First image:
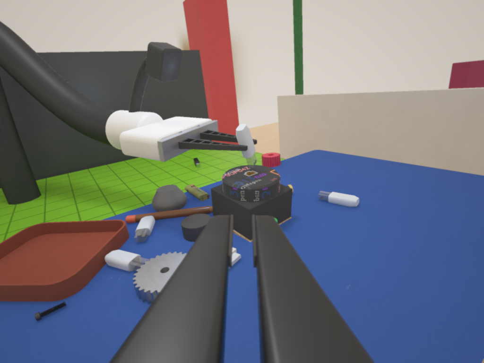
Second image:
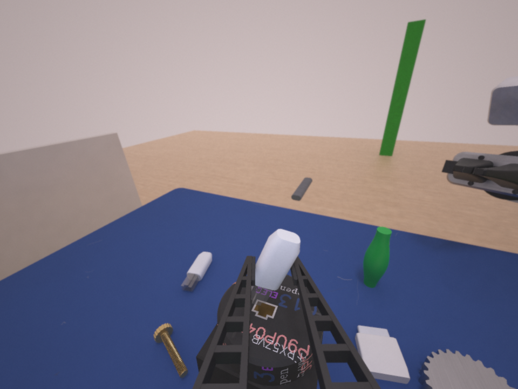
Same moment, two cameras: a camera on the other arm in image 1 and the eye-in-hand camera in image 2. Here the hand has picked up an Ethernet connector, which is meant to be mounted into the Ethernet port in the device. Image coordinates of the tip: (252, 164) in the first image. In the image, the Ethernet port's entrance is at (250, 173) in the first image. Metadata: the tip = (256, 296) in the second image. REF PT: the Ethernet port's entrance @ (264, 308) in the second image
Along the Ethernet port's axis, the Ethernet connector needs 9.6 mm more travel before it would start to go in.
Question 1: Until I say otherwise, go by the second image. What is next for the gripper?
Tilt the Ethernet connector's rear end 20.2 degrees left and 6.2 degrees away from the camera, pivoting on its tip. Roll it 22.3 degrees clockwise, as seen from its rear end. Move the Ethernet connector 5 mm right. Then push it straight in.
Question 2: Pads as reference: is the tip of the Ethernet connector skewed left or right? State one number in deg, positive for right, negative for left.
-20.2
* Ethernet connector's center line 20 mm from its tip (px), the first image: (248, 150)
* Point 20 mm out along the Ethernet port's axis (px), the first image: (250, 157)
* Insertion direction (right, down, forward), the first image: [0.03, 0.91, 0.42]
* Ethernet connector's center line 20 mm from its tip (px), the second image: (268, 274)
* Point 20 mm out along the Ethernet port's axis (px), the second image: (264, 283)
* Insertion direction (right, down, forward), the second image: [0.01, 0.93, 0.36]
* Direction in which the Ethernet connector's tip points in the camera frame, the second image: [-0.34, 0.84, 0.43]
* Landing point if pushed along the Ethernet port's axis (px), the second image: (256, 308)
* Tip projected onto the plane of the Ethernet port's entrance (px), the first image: (253, 171)
